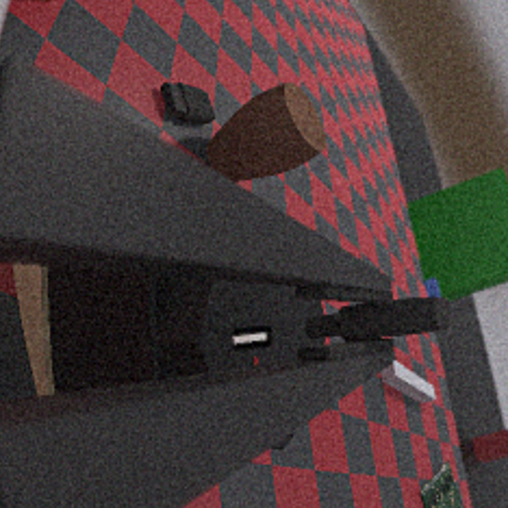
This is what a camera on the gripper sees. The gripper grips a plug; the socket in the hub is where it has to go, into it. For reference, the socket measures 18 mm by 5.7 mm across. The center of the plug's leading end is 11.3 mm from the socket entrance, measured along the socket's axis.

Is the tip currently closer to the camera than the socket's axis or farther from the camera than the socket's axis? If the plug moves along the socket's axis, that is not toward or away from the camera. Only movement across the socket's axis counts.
farther
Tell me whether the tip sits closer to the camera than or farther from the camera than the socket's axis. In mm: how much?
farther, 14 mm
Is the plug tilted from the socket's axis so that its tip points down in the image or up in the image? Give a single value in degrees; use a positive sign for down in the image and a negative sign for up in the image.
5.0
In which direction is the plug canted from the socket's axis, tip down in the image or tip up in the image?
down
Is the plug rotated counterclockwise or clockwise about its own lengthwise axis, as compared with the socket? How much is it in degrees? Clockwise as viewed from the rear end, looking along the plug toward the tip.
clockwise, 2.0 deg
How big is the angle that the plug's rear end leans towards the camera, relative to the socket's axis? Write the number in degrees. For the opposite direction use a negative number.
-1.3
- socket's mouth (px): (253, 338)
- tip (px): (320, 327)
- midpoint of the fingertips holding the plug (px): (381, 320)
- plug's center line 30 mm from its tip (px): (433, 314)
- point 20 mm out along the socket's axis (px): (326, 337)
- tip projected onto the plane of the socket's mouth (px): (282, 328)
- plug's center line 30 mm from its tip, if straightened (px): (433, 325)
